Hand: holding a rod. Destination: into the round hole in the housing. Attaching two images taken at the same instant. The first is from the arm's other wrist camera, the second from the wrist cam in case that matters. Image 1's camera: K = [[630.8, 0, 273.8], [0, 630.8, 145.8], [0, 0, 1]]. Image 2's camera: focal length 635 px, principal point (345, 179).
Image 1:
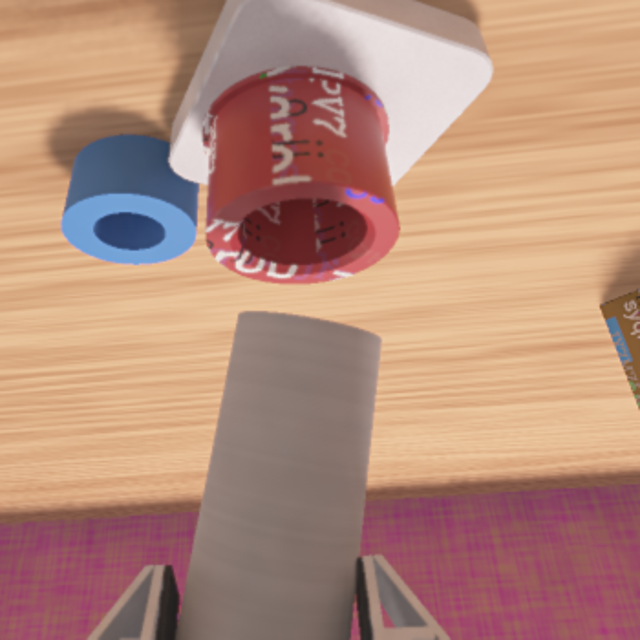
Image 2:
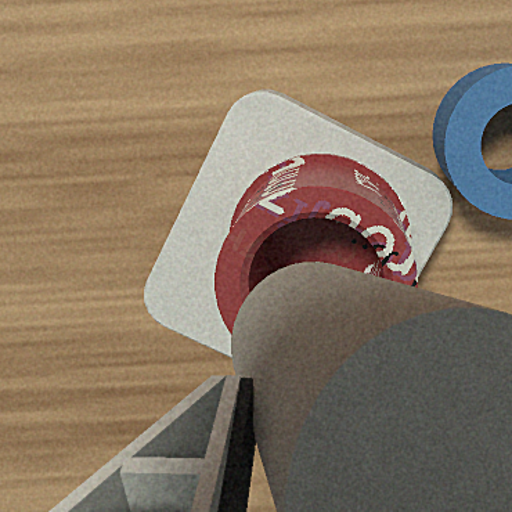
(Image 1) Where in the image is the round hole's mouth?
(302, 239)
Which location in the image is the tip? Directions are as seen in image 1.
(309, 327)
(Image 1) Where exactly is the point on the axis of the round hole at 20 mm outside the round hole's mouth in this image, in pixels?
(308, 321)
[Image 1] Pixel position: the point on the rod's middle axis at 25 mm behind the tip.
(289, 460)
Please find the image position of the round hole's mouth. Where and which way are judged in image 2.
(316, 286)
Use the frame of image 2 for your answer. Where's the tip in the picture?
(311, 341)
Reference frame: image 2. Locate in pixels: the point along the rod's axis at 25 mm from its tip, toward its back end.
(342, 371)
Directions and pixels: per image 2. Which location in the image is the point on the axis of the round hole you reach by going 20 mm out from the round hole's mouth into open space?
(312, 324)
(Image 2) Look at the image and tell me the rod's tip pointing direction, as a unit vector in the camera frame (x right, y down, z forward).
[-0.24, 0.07, 0.97]
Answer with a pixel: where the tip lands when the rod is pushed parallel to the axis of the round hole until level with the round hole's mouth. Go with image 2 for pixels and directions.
(316, 296)
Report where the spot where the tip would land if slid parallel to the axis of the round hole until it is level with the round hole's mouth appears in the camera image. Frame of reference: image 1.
(302, 234)
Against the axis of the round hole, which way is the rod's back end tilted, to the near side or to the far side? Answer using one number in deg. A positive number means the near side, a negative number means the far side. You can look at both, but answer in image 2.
17
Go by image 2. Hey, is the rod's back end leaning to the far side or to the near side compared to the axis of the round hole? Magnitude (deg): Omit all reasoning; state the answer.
17° to the near side
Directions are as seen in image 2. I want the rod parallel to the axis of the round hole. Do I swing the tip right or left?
right
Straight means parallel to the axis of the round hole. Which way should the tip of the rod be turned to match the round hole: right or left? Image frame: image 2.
Right
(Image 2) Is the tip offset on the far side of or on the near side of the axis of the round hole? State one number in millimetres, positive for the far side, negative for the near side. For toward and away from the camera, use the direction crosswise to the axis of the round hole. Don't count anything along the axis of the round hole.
2.5
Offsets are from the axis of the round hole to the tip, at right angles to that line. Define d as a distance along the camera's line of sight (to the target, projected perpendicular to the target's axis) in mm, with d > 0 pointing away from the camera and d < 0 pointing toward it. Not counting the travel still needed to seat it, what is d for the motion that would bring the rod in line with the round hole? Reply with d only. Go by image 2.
-2.5
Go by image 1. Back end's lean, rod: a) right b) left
b
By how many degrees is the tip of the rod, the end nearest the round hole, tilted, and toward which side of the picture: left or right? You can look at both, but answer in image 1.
13° to the right
